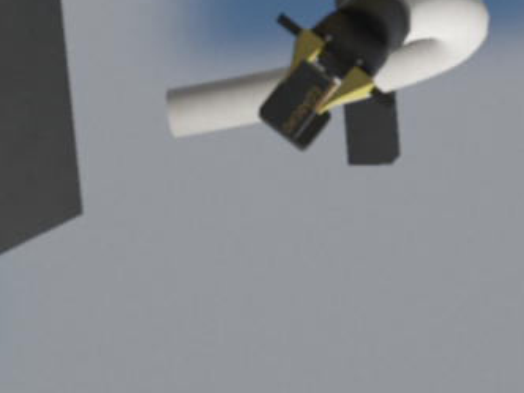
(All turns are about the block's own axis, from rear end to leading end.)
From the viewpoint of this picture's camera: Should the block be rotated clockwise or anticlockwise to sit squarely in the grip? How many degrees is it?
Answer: 0°
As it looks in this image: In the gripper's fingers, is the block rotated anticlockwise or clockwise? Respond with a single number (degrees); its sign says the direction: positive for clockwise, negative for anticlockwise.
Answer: 0
